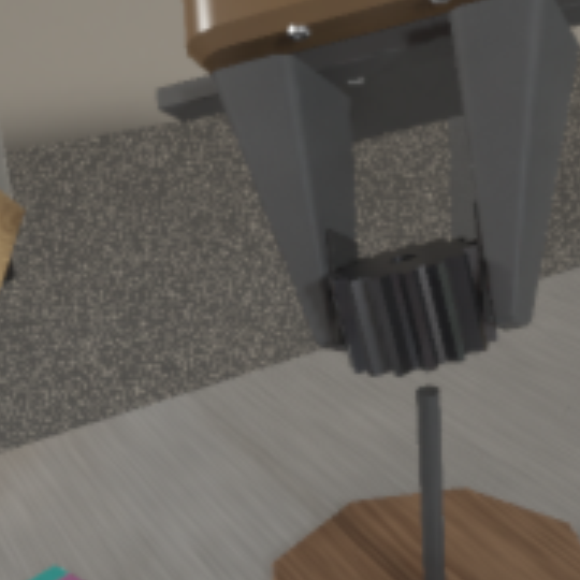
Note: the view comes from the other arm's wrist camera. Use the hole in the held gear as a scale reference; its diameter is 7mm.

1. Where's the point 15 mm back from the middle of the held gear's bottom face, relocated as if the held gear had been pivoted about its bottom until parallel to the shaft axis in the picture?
[422, 288]
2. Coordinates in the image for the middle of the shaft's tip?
[428, 391]
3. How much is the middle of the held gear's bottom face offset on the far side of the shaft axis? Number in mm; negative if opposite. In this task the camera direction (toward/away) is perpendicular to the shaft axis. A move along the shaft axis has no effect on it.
-2.2
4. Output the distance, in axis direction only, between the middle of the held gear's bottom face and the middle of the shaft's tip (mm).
11.5
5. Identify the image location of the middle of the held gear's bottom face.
[424, 350]
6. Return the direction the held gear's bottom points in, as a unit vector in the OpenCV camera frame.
[0.24, 0.95, 0.22]
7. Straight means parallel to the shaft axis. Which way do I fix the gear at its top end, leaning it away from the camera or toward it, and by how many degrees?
Toward the camera, 10°
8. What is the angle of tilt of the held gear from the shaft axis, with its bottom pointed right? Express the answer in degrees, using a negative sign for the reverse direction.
11
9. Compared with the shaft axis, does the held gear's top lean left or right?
Left
